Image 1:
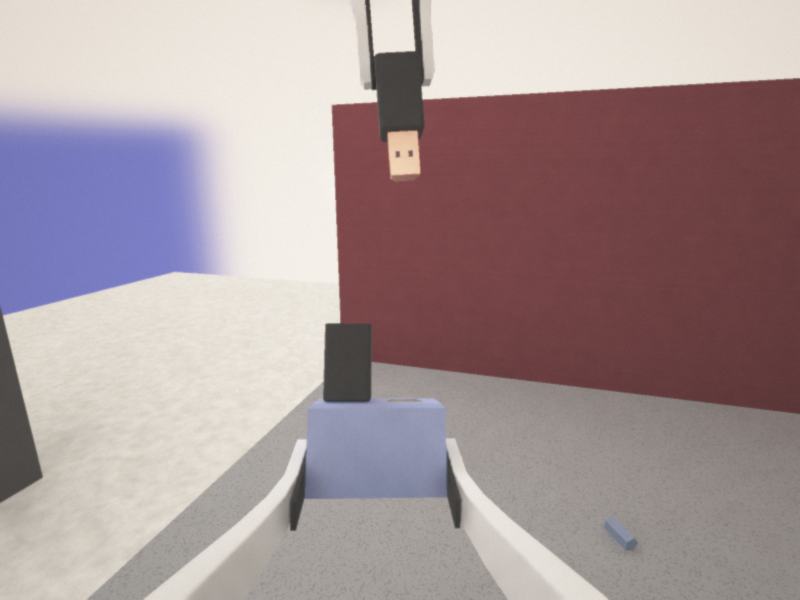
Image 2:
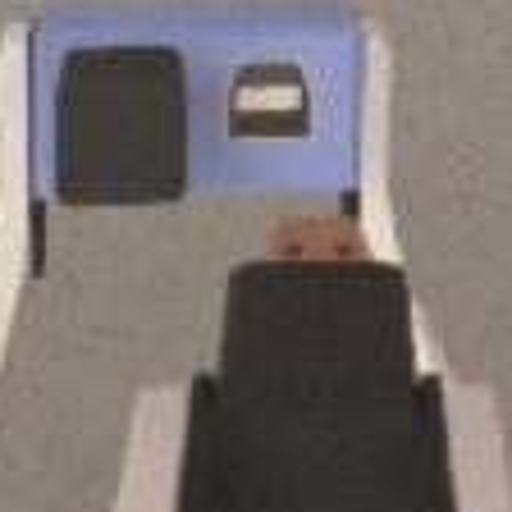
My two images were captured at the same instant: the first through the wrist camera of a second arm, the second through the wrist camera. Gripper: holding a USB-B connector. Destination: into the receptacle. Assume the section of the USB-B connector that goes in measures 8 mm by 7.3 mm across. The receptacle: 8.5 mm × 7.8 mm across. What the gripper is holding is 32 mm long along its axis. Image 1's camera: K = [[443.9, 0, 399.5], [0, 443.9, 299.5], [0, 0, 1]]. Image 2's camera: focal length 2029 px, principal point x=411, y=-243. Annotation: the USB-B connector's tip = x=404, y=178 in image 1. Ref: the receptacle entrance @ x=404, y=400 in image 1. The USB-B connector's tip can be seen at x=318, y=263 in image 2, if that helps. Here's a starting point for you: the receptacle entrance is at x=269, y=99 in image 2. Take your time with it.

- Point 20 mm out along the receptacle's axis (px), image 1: x=404, y=325
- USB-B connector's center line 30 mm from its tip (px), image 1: x=396, y=69
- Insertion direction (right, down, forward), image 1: [0.00, 0.99, -0.13]
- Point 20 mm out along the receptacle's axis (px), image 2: x=281, y=137
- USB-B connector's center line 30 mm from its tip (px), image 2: x=316, y=483
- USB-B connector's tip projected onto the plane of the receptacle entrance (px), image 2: x=269, y=110
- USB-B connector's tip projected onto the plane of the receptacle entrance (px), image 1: x=404, y=400

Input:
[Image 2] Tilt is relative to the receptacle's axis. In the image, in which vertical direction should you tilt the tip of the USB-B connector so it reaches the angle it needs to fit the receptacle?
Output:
Down

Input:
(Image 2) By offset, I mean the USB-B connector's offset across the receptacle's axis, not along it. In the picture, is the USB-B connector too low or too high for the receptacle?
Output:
It's too low in the picture.

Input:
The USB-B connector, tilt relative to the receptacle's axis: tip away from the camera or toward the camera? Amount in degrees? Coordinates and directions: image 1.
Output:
Away, 10°
